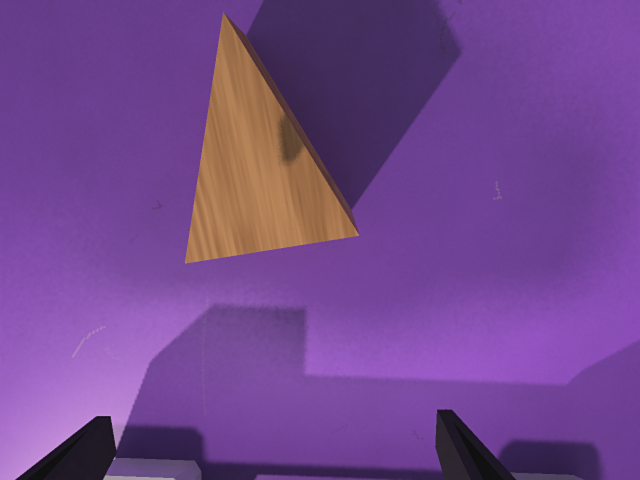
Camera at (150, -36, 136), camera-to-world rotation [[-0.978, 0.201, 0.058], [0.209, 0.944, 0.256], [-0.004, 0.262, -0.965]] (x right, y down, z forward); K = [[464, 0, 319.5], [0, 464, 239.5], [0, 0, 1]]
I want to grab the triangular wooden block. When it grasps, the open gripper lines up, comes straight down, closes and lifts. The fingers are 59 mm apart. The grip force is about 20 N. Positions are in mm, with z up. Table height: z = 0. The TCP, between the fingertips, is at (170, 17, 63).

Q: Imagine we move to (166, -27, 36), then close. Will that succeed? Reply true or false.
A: false
